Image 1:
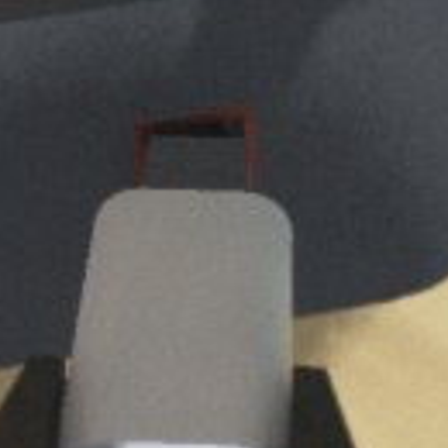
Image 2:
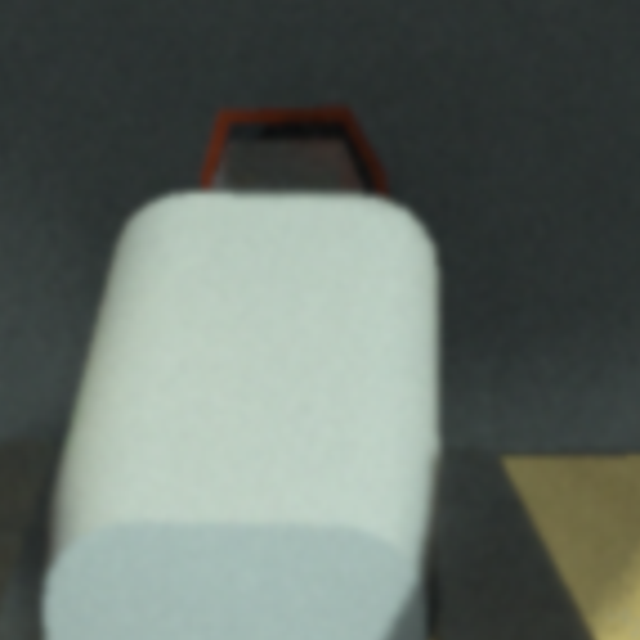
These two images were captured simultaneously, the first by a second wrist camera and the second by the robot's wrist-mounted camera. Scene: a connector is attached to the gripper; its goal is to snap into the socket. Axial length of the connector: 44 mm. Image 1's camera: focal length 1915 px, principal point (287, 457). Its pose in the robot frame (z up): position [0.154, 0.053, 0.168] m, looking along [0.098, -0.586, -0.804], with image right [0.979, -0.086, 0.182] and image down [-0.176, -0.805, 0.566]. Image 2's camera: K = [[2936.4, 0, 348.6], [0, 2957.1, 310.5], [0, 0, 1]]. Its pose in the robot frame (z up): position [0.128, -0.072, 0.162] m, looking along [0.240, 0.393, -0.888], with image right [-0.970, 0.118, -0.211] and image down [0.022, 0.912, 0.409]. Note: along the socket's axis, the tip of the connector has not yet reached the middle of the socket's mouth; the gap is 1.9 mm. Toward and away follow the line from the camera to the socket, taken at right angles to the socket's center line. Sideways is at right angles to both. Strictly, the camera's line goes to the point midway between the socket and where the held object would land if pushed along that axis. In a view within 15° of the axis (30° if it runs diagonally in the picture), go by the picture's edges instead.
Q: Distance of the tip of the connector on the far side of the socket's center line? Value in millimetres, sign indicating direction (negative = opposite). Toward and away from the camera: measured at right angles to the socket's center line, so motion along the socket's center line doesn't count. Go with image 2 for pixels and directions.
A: 0.1
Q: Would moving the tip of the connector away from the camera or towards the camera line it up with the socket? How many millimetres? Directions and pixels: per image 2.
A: Towards, 0.1 mm
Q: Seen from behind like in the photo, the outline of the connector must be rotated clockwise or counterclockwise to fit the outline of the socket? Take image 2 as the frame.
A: counterclockwise
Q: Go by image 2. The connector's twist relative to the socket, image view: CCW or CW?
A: CW
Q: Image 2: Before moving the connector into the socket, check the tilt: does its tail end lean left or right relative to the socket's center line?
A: Right
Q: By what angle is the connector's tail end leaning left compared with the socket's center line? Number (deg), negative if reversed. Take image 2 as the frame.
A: -8.7
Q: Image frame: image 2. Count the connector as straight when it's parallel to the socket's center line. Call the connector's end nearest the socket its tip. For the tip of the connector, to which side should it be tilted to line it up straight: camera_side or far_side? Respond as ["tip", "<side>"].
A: ["tip", "camera_side"]
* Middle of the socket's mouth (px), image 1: (197, 167)
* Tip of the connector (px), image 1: (200, 176)
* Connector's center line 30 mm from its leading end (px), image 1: (181, 383)
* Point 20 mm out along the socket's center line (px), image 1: (236, 287)
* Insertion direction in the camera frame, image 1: [-0.18, -0.57, 0.80]
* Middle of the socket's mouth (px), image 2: (295, 192)
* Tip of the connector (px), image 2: (287, 208)
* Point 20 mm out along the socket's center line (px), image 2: (194, 359)
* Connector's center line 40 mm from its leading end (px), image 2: (241, 593)
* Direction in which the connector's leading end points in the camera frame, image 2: [0.02, -0.40, 0.92]
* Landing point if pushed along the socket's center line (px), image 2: (295, 193)
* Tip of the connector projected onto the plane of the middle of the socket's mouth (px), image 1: (196, 166)
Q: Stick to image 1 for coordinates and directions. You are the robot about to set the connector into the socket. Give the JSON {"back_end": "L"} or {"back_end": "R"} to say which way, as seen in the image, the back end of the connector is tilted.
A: {"back_end": "L"}
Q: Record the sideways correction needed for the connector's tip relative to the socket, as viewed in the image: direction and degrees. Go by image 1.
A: Left, 10.8°
